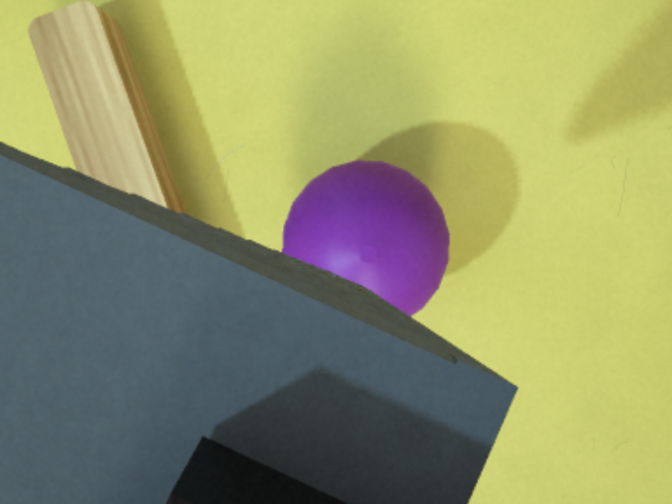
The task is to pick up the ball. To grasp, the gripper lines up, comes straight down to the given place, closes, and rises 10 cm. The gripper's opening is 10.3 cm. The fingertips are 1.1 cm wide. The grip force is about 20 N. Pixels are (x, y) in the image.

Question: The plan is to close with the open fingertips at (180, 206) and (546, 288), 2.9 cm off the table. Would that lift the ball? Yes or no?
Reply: Yes
